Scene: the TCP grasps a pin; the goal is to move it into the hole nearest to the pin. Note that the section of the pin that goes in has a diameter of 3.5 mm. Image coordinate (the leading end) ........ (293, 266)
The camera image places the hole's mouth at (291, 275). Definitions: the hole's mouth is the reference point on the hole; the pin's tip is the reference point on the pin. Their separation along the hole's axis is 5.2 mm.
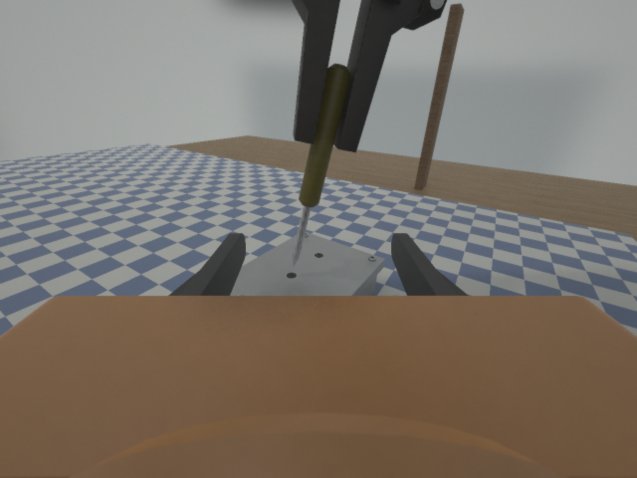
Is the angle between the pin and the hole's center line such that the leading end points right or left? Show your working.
Leading end at (293, 266)
50 mm back along its center line: (317, 162)
If it were straight, that would be at (292, 161)
The difference has a component of 26.5 px right
At about 2.43 px/mm, that's 26.5 / 2.43 = 10.9 mm
Its top leans asin(10.9 / 50) = 13° that way, so its leading end points left
So: Left

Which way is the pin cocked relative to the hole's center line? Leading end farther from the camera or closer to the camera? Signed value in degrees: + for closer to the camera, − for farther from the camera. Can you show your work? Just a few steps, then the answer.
If it were straight, the pin would be seen about 57° from end-on
It's seen about 64° from end-on
Its top leans 64 - 57 = 7° farther from the camera, so its leading end points closer to the camera
So: 7

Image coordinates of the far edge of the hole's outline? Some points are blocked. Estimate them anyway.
(291, 272)

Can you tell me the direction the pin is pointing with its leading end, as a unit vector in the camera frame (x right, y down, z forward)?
[-0.24, 0.91, 0.33]

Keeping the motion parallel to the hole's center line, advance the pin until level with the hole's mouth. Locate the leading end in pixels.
(293, 274)
